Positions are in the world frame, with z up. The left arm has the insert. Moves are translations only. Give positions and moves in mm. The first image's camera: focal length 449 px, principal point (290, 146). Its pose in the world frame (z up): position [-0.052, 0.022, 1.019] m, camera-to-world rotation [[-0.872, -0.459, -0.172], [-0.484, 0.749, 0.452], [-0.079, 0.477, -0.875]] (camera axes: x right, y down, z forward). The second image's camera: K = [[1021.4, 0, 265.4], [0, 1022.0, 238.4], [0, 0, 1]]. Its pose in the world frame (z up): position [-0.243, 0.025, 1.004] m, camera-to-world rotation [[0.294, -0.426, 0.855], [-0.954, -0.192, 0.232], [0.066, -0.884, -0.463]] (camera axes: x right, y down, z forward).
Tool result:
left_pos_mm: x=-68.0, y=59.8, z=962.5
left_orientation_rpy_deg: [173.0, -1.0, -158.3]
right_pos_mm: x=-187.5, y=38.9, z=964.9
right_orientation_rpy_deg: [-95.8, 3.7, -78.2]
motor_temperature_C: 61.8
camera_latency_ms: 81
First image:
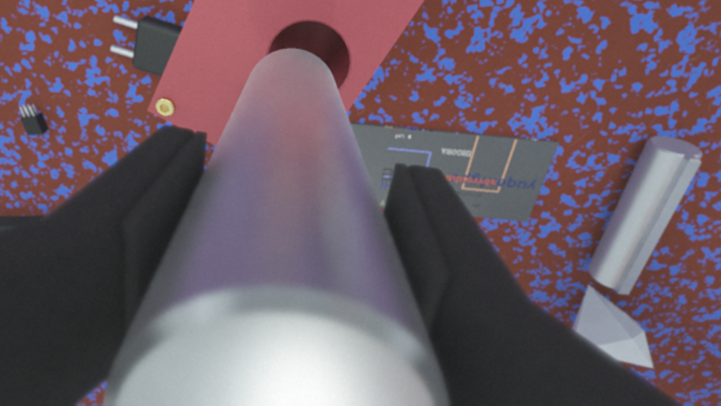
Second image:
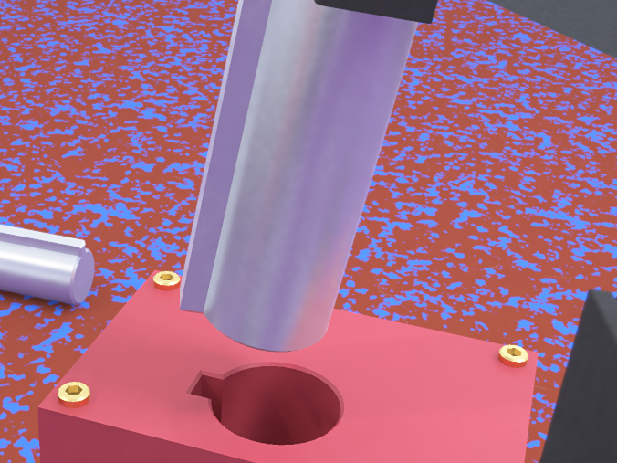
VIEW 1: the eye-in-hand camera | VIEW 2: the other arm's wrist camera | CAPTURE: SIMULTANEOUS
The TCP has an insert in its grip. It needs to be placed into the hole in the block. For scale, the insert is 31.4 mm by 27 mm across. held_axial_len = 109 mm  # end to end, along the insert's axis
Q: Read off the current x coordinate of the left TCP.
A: -68.0 mm
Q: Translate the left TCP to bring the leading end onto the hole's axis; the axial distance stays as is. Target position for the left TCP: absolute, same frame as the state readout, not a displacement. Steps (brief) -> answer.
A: Now at x=-68.0, y=59.8, z=962.5
Move by x=-2.2, y=-4.8, z=0.0
x: -68.0 - 2.2 = -70.2
y: 59.8 - 4.8 = 55.0
z: 962.5 + 0.0 = 962.5
Final answer: x=-70.2, y=55.0, z=962.5
